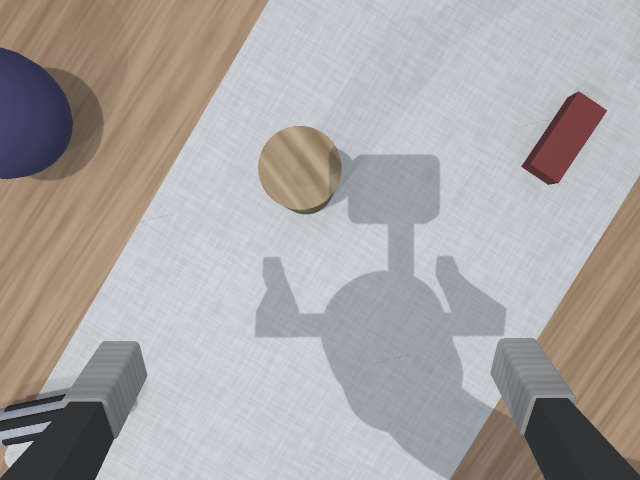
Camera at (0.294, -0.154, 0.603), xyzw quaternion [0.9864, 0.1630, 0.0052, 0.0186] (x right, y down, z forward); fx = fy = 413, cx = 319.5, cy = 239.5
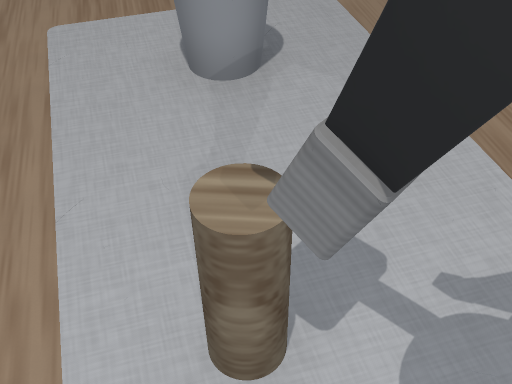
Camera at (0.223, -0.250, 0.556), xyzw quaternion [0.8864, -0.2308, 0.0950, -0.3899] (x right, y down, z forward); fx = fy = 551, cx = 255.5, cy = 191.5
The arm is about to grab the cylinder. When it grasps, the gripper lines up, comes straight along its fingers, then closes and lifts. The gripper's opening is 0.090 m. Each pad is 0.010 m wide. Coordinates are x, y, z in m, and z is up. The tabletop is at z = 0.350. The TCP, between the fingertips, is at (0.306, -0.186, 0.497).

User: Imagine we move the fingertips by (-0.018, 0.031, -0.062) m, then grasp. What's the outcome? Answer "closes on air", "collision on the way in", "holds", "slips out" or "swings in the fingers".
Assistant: closes on air

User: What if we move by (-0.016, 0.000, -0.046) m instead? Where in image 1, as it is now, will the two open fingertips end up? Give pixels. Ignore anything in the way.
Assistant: (156, 304) and (400, 303)

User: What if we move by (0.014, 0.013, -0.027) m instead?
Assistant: (234, 306) and (513, 305)
